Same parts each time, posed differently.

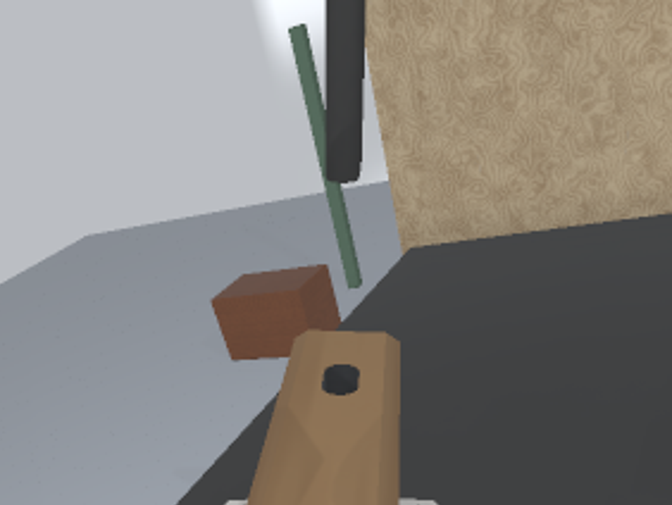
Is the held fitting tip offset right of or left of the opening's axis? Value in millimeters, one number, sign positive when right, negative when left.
0
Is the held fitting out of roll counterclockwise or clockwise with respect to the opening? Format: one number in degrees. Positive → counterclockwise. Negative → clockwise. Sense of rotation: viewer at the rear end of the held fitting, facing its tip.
0
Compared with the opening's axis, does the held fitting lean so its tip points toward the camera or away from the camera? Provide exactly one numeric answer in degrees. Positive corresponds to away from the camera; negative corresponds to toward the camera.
0
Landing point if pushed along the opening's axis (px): [340, 379]
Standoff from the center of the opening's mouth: 15 mm

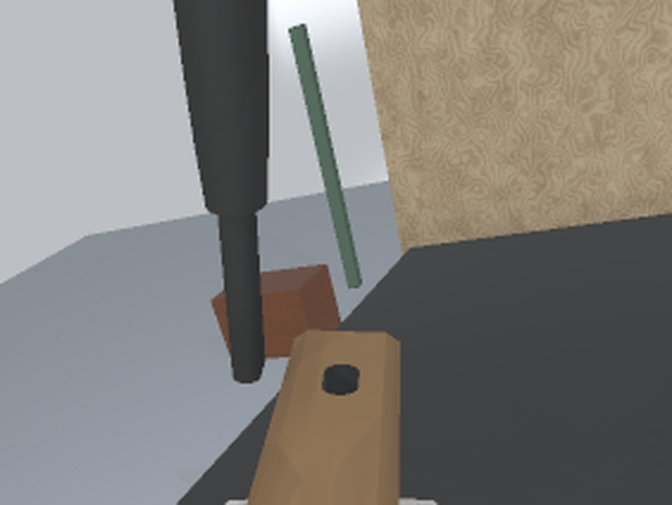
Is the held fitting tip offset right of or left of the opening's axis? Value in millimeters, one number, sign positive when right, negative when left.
-8
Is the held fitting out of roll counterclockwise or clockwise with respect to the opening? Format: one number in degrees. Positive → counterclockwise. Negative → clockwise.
+1
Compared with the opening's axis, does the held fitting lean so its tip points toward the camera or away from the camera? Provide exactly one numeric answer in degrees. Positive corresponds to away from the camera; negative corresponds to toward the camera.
0
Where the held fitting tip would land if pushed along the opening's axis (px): [250, 377]
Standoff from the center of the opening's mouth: 1 mm

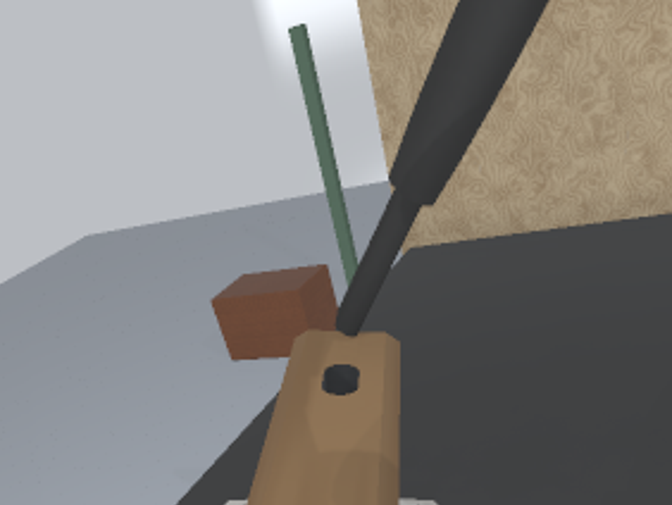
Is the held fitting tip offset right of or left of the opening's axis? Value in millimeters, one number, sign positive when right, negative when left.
0
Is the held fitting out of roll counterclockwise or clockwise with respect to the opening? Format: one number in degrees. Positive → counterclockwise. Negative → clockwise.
+1
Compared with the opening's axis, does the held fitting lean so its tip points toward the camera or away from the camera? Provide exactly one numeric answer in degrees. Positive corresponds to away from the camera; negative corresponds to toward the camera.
+3
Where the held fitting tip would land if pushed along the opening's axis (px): [346, 330]
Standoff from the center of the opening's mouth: 1 mm

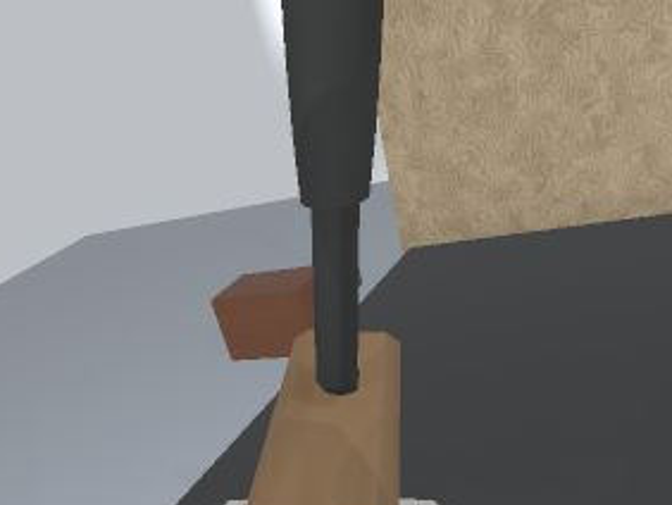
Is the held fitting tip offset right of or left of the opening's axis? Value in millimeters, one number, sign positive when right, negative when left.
0
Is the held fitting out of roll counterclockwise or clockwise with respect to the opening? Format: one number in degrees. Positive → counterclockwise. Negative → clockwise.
-16
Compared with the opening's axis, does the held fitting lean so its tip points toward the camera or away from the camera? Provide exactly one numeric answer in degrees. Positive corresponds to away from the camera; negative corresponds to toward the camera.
-2
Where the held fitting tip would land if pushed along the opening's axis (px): [337, 395]
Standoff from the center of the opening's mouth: 2 mm

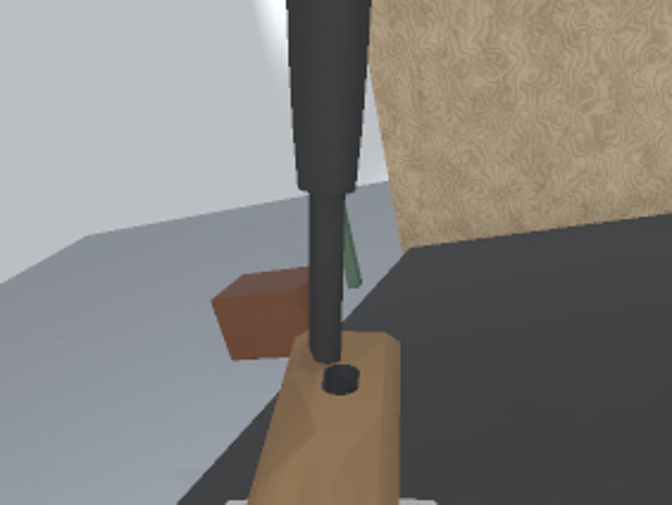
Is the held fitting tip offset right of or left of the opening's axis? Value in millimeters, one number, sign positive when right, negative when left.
-1
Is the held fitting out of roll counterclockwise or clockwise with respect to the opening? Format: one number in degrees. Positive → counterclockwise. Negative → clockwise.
+14
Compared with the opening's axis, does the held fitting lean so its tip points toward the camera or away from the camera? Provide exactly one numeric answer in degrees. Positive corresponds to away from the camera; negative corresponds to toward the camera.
-6
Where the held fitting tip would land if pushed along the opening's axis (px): [324, 363]
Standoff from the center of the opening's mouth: 1 mm

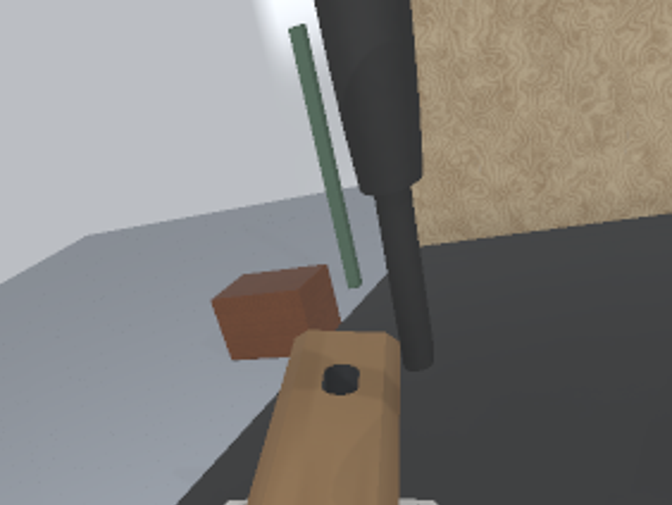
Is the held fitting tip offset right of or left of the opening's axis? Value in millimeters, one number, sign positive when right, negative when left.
+6
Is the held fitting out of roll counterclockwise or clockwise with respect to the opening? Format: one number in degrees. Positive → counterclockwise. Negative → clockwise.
-2
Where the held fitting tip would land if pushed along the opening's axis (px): [415, 392]
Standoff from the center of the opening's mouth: 3 mm

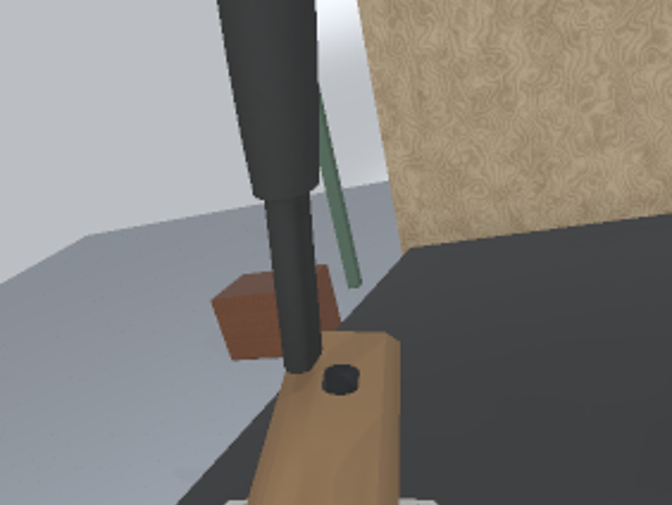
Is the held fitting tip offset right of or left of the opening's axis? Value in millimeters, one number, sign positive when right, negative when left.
-3
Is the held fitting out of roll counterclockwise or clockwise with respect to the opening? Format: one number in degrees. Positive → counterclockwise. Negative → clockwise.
-11
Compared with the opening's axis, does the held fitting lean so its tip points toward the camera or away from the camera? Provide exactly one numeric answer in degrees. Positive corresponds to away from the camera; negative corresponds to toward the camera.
0
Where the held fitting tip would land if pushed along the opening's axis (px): [304, 381]
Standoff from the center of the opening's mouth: 2 mm
